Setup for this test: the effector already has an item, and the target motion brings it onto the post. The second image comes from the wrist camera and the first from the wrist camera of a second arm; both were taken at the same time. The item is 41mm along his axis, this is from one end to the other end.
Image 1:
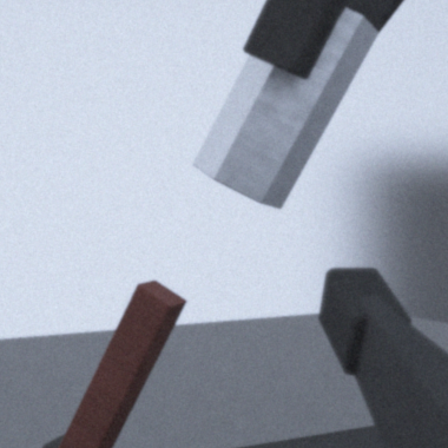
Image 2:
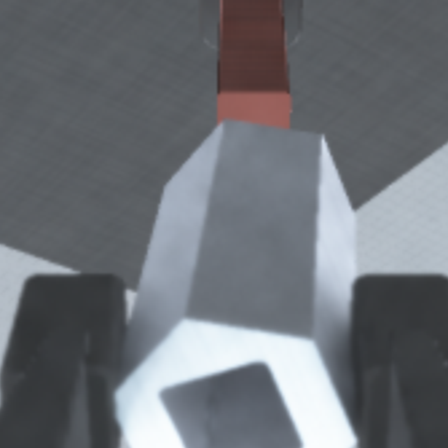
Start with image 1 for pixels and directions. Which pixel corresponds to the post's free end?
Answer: (162, 292)
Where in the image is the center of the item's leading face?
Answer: (236, 187)
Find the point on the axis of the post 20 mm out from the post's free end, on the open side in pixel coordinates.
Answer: (200, 215)
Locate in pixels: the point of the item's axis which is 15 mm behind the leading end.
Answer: (270, 123)
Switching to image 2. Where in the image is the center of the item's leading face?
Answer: (260, 200)
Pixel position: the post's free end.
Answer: (253, 126)
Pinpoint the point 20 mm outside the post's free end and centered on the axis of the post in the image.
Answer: (255, 197)
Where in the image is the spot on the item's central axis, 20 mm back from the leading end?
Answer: (248, 294)
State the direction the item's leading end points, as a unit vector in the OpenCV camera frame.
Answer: [0.07, -0.43, 0.90]
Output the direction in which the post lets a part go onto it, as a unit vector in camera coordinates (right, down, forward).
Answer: [0.00, -0.44, 0.90]
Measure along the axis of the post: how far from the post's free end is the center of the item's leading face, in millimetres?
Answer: 29.4 mm
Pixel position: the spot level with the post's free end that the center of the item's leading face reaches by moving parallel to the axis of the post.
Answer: (257, 94)
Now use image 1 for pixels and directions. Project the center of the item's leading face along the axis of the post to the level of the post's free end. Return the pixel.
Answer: (177, 303)
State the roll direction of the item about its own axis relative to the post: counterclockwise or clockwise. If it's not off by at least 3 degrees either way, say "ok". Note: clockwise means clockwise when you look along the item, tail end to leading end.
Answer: Counterclockwise
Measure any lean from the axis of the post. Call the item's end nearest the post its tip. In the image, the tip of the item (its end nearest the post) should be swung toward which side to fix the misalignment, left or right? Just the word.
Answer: right
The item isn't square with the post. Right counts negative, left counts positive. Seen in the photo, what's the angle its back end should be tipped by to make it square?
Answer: 1.5°
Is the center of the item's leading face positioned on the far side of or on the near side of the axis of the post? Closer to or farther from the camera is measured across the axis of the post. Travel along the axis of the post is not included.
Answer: Near side
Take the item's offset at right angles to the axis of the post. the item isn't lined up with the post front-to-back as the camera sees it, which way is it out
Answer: forward, toward the camera
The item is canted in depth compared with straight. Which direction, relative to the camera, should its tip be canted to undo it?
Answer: Away from the camera
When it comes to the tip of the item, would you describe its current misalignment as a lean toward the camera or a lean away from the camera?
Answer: Toward
